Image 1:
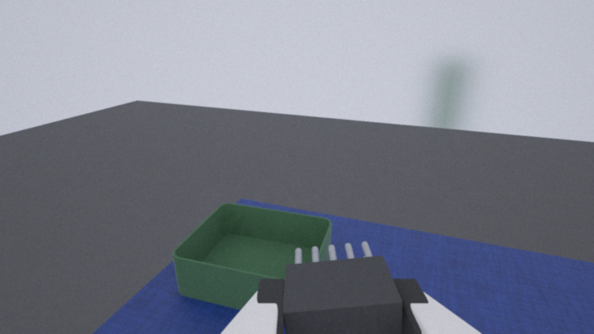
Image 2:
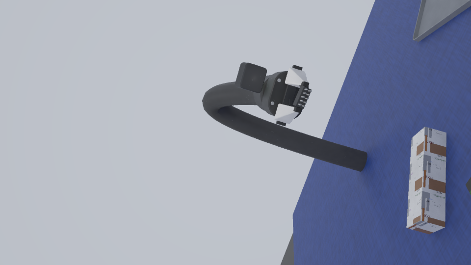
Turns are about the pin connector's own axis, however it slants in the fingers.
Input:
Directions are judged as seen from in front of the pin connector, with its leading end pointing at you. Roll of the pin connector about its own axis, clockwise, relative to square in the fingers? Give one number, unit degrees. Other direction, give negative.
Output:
7
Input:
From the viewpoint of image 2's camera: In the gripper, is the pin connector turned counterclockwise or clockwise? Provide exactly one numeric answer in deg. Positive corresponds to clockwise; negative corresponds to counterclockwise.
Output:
7
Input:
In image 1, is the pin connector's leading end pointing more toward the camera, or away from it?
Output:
Away
